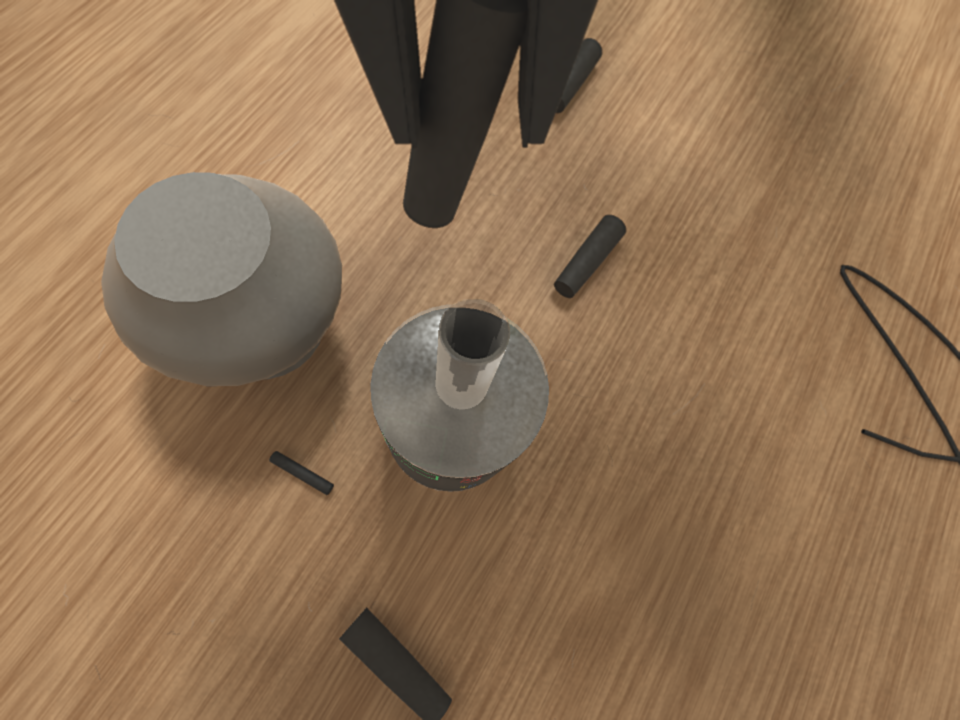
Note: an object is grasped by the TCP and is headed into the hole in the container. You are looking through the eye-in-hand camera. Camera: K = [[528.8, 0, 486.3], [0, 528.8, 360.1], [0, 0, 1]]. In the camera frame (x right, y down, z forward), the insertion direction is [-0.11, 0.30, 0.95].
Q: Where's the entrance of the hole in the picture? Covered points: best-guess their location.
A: x=474, y=330
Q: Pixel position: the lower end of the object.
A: x=429, y=207
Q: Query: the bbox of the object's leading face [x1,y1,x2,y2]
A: [402, 187, 455, 228]
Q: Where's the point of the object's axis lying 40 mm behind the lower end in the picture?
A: x=480, y=16
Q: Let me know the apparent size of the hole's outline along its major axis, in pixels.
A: 60 px
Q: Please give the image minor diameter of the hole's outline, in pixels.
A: 55 px
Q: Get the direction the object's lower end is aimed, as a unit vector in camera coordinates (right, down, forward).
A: [-0.28, 0.46, 0.84]
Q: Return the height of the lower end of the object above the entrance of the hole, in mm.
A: 13 mm
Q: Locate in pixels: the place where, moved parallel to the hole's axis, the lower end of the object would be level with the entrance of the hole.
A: x=429, y=239
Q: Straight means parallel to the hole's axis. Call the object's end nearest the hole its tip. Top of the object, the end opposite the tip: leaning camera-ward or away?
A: Away
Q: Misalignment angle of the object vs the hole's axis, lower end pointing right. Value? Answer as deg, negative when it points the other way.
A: -9
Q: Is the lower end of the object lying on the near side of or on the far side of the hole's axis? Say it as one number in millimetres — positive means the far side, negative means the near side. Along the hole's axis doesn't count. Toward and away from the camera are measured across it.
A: 21
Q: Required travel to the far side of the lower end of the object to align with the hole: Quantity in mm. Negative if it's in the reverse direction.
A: -21
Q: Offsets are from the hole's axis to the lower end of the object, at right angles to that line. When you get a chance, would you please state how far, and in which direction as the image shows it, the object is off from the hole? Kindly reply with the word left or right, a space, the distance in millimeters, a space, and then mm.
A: left 13 mm
